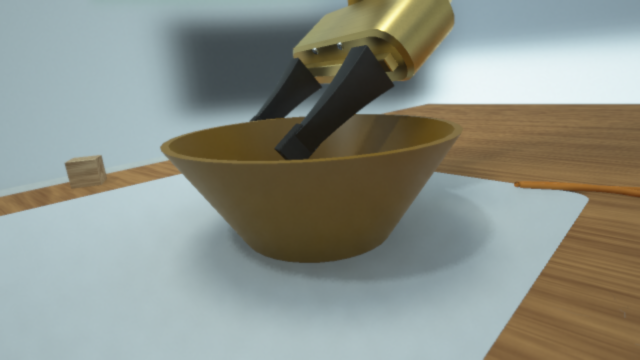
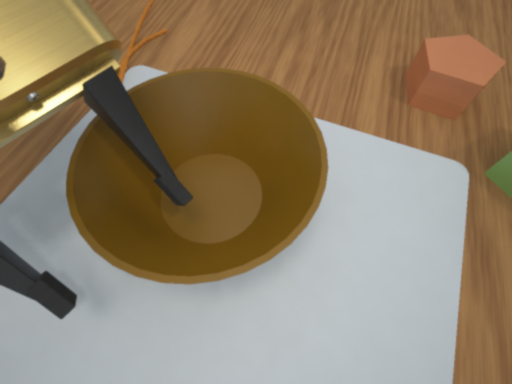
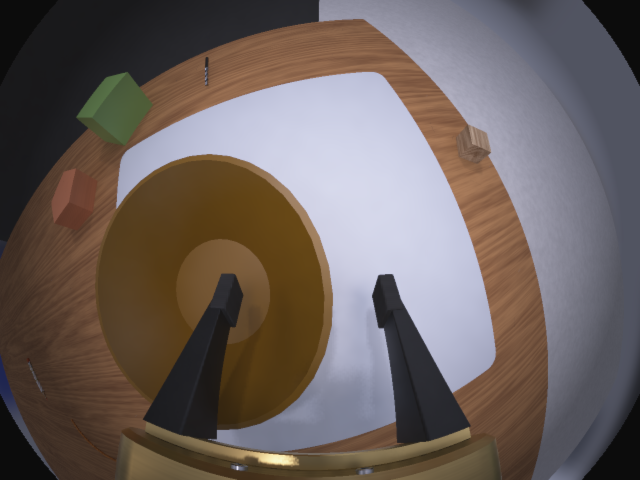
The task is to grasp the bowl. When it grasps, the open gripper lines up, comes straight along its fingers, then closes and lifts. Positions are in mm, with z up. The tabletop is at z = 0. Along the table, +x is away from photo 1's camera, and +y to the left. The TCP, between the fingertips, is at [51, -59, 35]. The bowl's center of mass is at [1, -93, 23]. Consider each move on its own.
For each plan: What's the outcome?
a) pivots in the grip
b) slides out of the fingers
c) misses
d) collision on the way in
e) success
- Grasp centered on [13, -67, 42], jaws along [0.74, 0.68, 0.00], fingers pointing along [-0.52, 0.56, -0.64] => d
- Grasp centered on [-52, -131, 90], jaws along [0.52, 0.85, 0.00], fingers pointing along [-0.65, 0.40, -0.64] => c
